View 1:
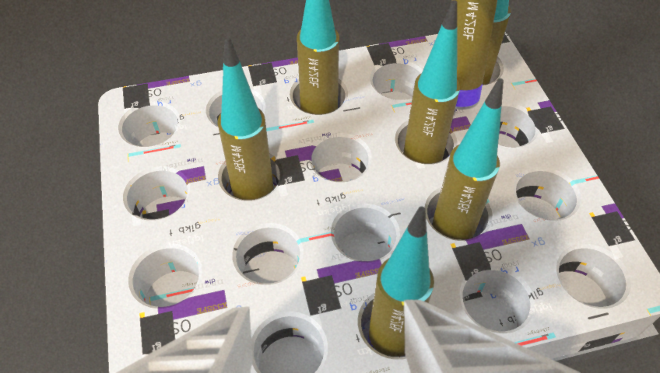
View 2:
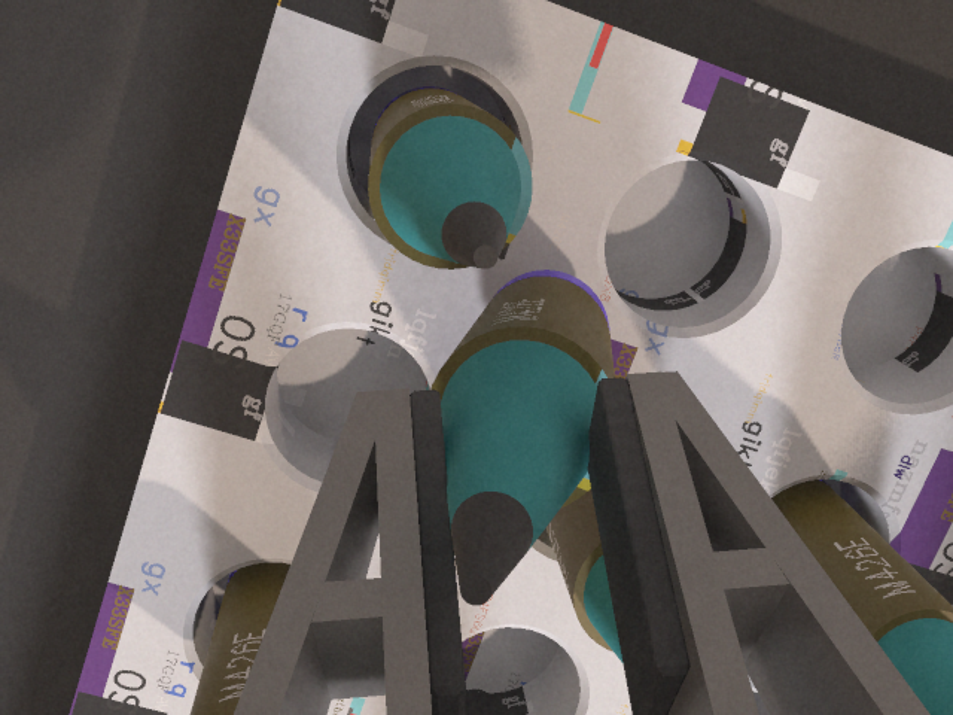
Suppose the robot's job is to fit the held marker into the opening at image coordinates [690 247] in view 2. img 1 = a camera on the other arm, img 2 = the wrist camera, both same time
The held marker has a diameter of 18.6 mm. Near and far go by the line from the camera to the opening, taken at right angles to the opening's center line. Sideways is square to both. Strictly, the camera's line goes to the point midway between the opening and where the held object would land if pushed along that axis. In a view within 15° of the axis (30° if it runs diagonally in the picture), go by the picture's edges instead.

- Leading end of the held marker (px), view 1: [459, 97]
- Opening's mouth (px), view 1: [508, 124]
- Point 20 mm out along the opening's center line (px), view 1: [519, 93]
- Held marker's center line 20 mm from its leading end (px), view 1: [465, 59]
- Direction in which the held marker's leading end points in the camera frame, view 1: [0.02, 0.75, 0.67]
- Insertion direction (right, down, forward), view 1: [-0.01, 0.58, 0.81]
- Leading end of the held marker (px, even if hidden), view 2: [545, 332]
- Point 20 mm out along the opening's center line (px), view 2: [732, 274]
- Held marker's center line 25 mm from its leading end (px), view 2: [537, 363]
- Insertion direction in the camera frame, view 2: [-0.09, -0.28, 0.96]
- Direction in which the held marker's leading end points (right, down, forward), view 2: [0.11, -0.18, 0.98]
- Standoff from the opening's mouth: 5.0 mm
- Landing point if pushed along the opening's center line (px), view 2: [540, 323]
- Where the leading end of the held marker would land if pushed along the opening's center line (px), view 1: [457, 104]
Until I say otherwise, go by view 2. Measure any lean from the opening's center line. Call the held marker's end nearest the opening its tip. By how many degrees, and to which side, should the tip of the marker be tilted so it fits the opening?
11° to the left
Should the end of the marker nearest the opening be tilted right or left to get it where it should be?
left
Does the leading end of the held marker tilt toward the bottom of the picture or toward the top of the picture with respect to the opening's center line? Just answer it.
Down
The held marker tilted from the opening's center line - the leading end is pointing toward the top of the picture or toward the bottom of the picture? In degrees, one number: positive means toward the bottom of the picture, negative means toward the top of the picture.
6
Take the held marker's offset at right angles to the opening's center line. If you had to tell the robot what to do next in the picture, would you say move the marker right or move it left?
I'd say move it right.
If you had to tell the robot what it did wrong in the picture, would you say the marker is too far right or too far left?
I'd say it's too far left.
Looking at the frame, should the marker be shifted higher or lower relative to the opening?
Higher
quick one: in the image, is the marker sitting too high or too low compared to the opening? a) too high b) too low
b
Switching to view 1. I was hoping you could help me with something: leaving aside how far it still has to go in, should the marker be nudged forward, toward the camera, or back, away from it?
forward
